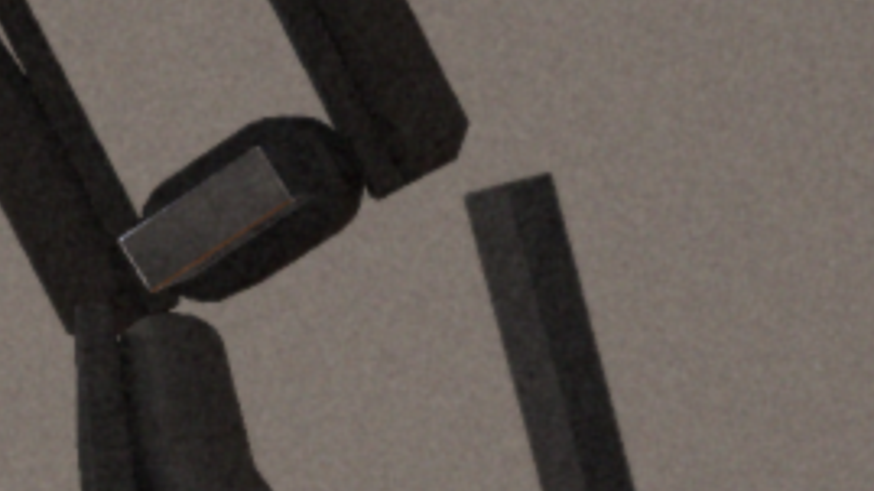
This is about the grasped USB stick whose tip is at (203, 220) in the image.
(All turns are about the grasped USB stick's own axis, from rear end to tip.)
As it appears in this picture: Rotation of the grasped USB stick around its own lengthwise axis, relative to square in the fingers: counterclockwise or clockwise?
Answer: Counterclockwise
